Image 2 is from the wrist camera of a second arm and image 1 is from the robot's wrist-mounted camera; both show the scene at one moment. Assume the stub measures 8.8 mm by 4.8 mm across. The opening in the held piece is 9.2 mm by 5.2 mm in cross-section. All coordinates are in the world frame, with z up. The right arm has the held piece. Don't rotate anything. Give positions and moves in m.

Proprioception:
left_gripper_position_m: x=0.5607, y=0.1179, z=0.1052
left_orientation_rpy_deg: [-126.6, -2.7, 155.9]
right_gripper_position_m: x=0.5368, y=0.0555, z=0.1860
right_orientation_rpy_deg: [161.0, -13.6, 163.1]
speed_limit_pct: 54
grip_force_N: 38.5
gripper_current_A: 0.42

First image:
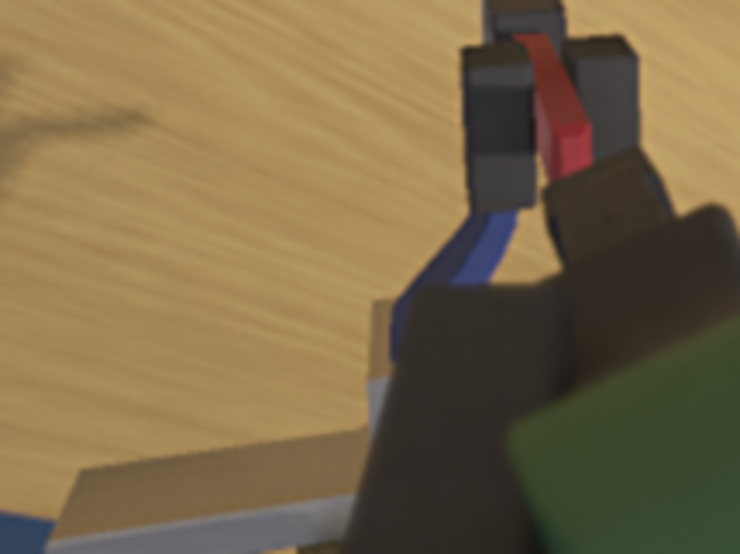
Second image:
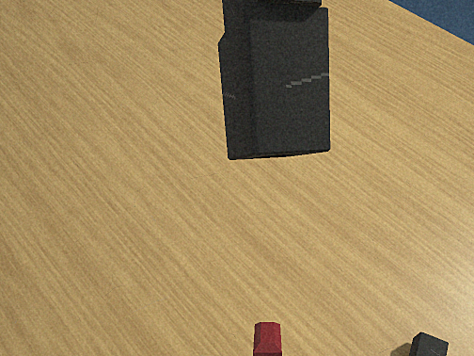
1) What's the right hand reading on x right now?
0.5368
